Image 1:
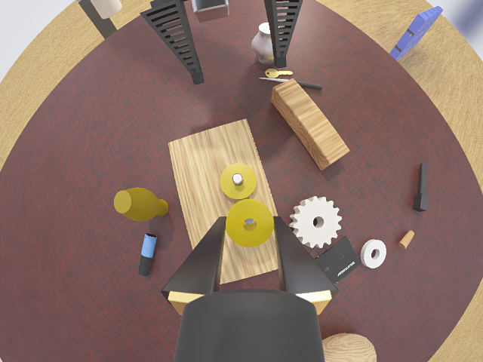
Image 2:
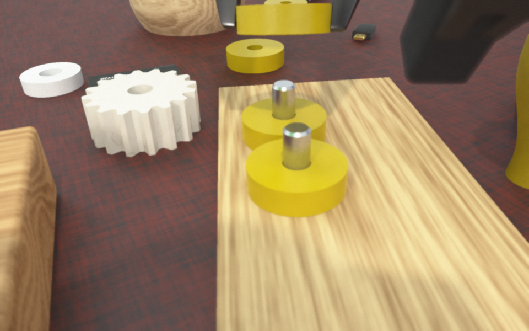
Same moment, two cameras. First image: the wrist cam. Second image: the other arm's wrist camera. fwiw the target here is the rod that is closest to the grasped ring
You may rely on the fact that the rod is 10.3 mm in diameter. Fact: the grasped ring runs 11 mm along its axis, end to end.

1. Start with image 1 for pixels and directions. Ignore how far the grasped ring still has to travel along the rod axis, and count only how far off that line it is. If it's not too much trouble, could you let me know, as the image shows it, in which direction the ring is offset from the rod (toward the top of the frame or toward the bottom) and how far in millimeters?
Toward the bottom of the frame, 1.9 mm

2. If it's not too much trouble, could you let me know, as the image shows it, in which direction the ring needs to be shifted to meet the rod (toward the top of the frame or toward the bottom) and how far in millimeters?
Toward the top of the frame, 1.9 mm

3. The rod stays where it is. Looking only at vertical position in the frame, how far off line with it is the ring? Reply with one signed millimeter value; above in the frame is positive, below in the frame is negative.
-1.9 mm

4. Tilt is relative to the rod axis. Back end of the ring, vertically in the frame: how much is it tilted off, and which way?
14°, down

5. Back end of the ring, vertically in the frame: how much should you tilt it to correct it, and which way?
14°, up

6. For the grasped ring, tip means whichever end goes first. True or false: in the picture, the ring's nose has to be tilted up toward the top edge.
False

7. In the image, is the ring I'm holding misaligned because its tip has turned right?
No
